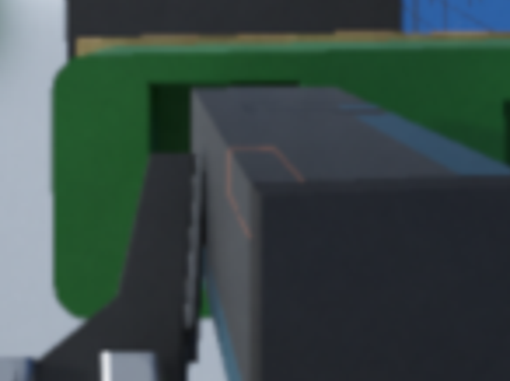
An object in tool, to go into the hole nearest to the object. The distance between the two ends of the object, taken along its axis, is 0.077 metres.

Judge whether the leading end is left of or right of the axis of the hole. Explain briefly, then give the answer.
Leading end at [262, 158], hole at [225, 158]
Gap along the axis ≈ 4.6 mm
Pushed straight in, it lands at [262, 153]
Its miss has a component of 37.3 px right
Scale that way ≈ 5.34 px/mm
Offset = 37.3 / 5.34 = 7.0 mm
Answer: right
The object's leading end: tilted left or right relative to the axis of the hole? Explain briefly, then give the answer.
Leading end at [262, 158]
50 mm back along its center line: [325, 238]
If it were straight, that would be at [263, 236]
The difference has a component of 62.0 px right
At about 8.25 px/mm, that's 62.0 / 8.25 = 7.5 mm
Its rear end leans asin(7.5 / 50) = 9° that way, so its leading end points left
Answer: left
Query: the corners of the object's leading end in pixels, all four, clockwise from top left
[197, 93], [327, 90], [327, 221], [197, 227]
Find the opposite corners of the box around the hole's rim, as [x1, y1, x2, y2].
[147, 80, 304, 238]
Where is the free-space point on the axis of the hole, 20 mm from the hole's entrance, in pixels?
[220, 182]
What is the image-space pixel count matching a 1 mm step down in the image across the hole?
5.4
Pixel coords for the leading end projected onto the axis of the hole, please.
[224, 163]
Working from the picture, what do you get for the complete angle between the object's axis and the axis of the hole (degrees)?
9 deg
